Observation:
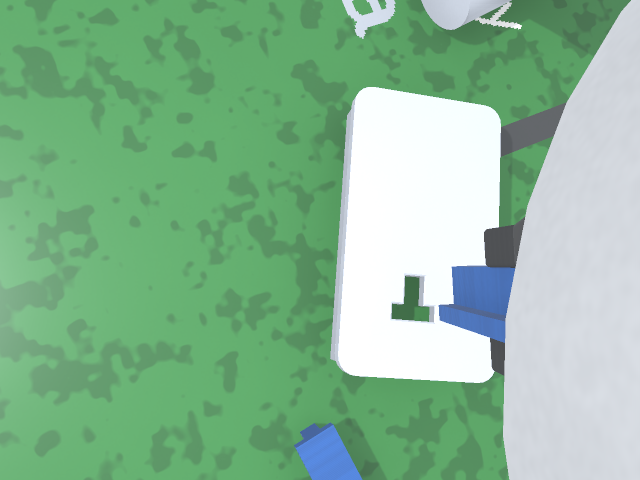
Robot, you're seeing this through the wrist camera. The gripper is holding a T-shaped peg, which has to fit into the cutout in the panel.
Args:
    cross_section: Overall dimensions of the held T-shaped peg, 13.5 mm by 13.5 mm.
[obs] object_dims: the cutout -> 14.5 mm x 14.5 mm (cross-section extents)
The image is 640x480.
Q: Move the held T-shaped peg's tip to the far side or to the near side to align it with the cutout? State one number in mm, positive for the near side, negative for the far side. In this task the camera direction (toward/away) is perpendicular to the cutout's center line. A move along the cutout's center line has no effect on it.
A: -2

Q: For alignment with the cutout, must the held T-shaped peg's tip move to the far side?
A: Yes

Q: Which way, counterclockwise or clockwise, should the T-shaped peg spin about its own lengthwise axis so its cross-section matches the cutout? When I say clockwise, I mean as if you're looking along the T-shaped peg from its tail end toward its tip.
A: Clockwise

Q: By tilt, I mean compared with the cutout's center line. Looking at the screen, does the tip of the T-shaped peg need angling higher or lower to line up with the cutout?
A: Lower

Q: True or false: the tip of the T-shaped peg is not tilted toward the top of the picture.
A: False

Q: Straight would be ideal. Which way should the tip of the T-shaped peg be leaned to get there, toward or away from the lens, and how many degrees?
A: Toward the lens, 7°
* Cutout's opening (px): [414, 297]
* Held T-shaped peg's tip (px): [463, 292]
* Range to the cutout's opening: 17.5 cm
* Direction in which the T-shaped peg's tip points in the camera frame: [-0.09, 0.04, 0.99]

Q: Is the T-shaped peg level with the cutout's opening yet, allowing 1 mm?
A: No
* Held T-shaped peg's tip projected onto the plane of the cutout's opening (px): [409, 297]
